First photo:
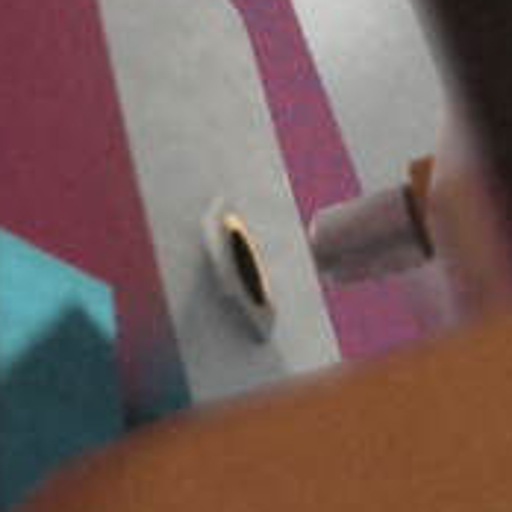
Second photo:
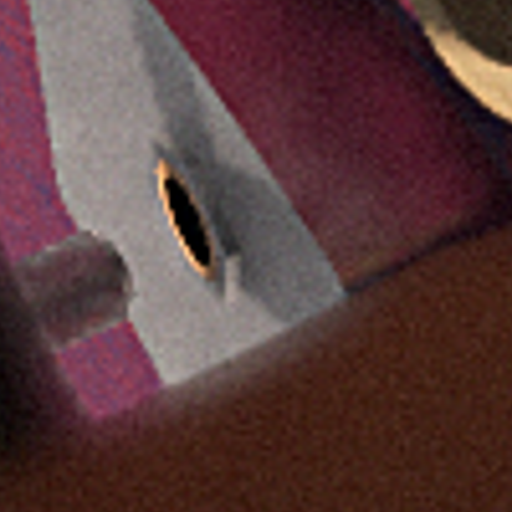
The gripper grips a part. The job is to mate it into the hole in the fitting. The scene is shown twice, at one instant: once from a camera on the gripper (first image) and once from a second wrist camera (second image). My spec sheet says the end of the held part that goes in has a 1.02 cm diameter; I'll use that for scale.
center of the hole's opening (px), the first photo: (247, 267)
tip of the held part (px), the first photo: (319, 255)
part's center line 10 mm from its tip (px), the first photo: (397, 229)
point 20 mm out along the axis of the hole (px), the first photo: (398, 214)
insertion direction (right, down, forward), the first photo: [-0.94, 0.35, 0.05]
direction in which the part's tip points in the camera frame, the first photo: [-0.94, 0.34, 0.09]
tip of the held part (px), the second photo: (118, 268)
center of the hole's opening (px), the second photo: (187, 221)
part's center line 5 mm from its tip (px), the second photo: (76, 288)
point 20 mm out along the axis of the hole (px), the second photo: (21, 295)
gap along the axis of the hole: 9.9 mm
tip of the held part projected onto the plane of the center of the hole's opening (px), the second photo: (201, 231)
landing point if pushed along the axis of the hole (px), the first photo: (244, 281)
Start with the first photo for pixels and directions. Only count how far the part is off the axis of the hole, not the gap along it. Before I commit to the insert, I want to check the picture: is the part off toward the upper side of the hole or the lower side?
It's off toward the lower side in the picture.
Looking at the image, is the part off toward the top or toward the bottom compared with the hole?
It's off toward the bottom of the image.
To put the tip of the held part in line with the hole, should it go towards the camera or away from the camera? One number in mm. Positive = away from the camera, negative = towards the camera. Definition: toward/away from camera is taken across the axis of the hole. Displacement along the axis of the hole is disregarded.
3.7
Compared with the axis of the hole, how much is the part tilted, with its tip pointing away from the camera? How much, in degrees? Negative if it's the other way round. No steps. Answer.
2
